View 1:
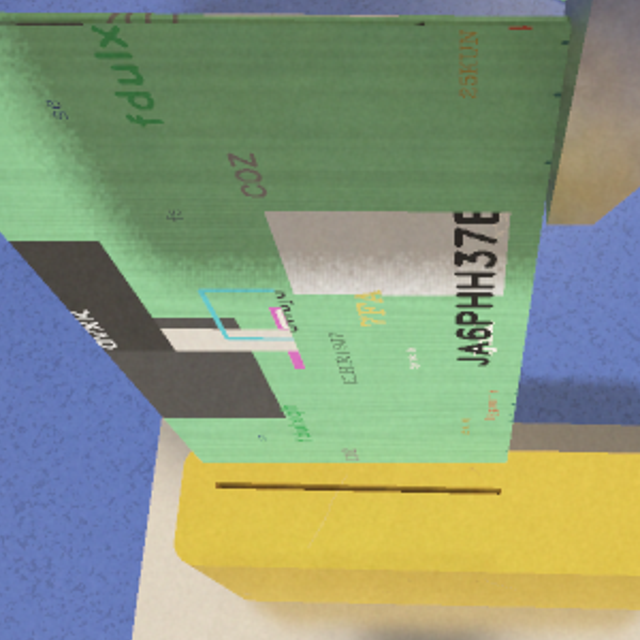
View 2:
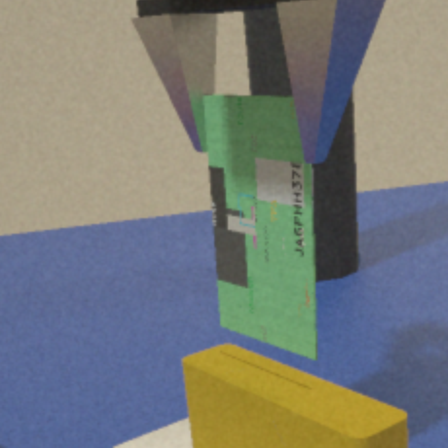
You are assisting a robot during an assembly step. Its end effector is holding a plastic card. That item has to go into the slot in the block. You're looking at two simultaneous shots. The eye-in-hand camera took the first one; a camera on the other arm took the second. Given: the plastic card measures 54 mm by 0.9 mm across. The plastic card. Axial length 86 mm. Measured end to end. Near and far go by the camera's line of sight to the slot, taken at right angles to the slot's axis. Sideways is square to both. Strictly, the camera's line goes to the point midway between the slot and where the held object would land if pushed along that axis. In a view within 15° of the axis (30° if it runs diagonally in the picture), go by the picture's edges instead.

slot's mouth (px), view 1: (357, 488)
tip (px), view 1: (354, 460)
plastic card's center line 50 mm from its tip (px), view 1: (297, 301)
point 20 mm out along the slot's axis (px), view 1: (341, 450)
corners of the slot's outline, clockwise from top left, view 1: (221, 481), (495, 488), (495, 494), (220, 488)
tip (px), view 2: (266, 342)
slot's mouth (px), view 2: (263, 369)
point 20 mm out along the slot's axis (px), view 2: (259, 318)
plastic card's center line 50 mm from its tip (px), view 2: (258, 205)
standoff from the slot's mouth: 10 mm
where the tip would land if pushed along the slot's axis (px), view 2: (268, 368)
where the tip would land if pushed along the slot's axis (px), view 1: (362, 479)
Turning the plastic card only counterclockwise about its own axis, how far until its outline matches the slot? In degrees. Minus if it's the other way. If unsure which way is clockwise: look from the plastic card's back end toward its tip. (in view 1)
-1
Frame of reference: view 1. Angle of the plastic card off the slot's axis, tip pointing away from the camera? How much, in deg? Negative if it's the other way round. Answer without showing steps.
-1
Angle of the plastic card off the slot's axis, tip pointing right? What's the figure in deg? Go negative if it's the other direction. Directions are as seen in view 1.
-1
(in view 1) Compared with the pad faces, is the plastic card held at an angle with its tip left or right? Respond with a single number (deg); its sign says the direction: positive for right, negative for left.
0
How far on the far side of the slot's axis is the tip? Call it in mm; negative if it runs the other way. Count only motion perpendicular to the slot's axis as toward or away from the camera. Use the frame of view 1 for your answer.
1
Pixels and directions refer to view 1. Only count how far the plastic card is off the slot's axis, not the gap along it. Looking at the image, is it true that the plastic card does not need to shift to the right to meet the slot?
Yes
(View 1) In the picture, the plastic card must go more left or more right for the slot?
More left
